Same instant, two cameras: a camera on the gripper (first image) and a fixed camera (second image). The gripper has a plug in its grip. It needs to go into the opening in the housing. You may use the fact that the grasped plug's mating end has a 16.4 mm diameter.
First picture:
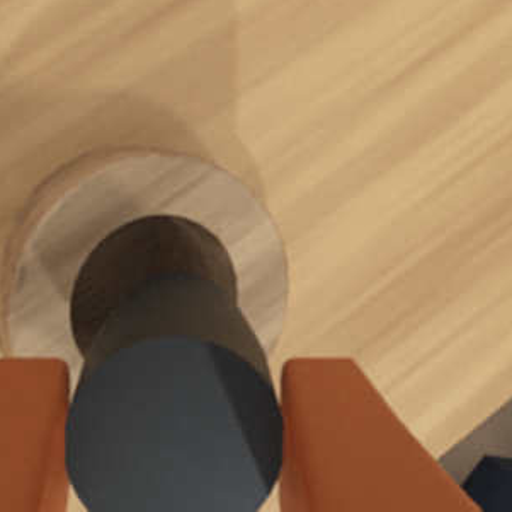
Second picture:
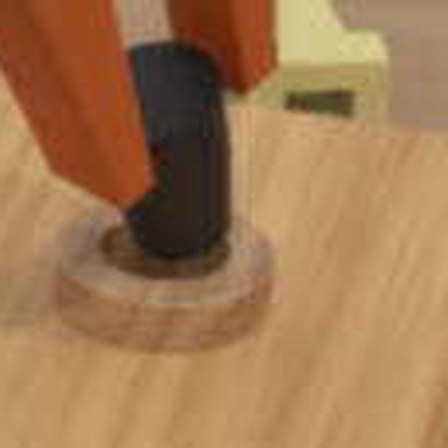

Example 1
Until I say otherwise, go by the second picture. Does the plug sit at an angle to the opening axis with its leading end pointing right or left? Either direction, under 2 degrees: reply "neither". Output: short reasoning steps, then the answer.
Leading end at (182, 223)
20 mm back along its center line: (157, 111)
If it were straight, that would be at (193, 81)
The difference has a component of 33.5 px left
At about 8.05 px/mm, that's 33.5 / 8.05 = 4.2 mm
Its back end leans asin(4.2 / 20) = 12° that way, so its leading end points right
Answer: right
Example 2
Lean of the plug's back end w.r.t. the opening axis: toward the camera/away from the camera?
toward
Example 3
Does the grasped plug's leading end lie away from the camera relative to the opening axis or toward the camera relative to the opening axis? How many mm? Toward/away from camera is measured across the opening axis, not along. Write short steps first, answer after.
The second picture: leading end at (182, 223), opening at (165, 248)
The first picture: leading end at (176, 338), opening at (155, 302)
Let g be the gap along the axis, d the offset away from the second picture's camera, and s the offset to the right in the second picture
s ≈ 2.0 mm
In the second picture it looks 3.2 mm out along the axis: 0.87 g + 0.49 d = 3.2
In the first picture it looks 1.4 mm across the axis (down is positive): -0.99 d + 0.15 s = 1.4
Solving: g = 4.3 mm, d = -1.1 mm
Answer: toward, 1.1 mm
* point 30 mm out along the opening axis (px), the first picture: (287, 405)
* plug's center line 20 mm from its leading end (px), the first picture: (174, 425)
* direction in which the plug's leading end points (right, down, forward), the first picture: [-0.06, -0.13, 0.99]
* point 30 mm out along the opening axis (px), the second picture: (180, 34)
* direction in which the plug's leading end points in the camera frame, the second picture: [0.23, 0.55, 0.80]
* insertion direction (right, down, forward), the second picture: [-0.01, 0.77, 0.64]
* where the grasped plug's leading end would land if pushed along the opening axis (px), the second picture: (180, 253)
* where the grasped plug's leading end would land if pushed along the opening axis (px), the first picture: (160, 325)
